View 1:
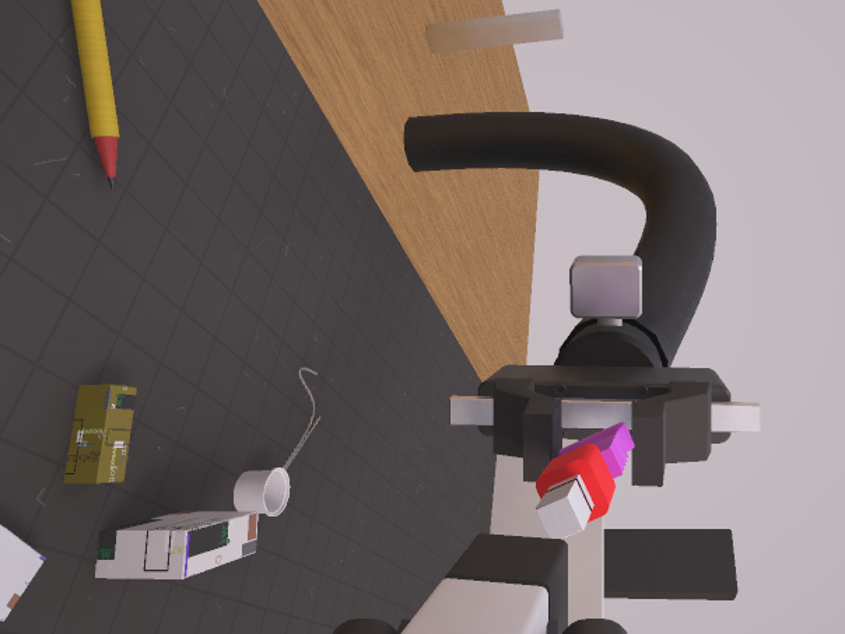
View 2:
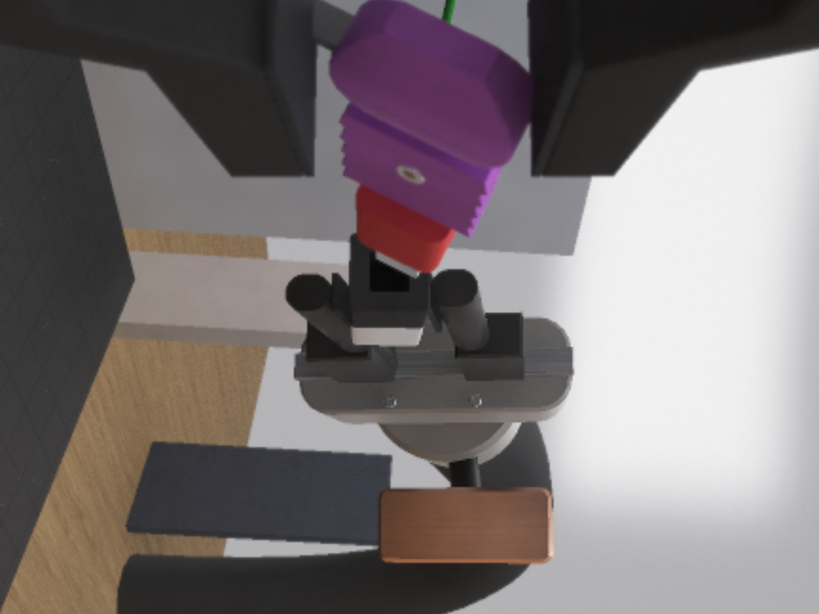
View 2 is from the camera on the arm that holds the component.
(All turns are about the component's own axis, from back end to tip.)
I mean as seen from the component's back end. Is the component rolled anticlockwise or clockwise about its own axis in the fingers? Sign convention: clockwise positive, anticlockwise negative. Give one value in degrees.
26

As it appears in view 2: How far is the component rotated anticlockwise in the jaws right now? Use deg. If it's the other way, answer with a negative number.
-26

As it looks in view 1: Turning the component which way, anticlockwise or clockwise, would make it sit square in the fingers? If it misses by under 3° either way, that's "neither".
clockwise

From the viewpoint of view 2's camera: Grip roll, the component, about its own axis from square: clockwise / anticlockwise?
clockwise
